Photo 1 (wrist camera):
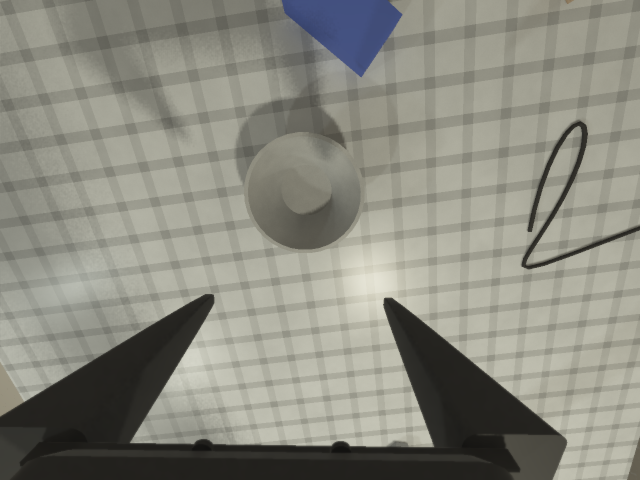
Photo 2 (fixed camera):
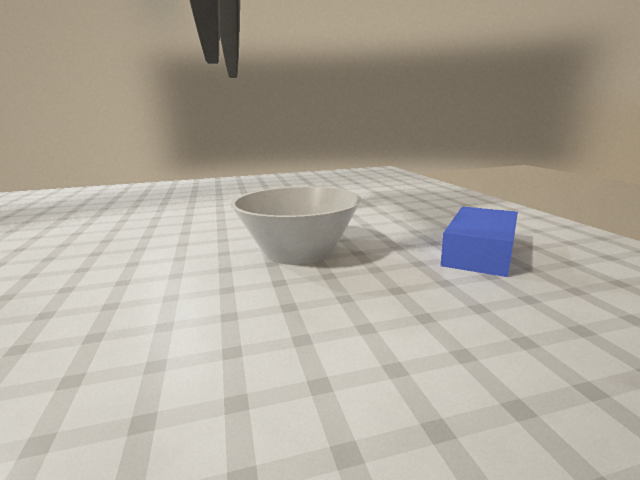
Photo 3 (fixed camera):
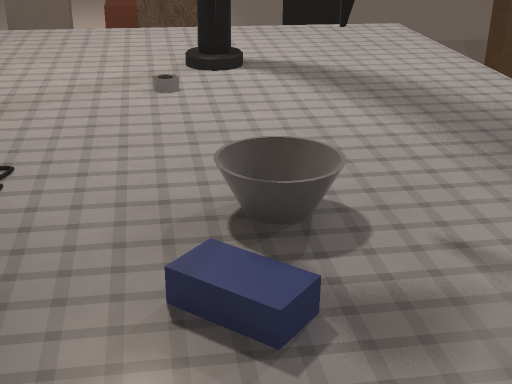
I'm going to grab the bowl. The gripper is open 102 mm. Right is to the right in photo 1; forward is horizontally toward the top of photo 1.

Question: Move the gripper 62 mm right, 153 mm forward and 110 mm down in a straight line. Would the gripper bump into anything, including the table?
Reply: No
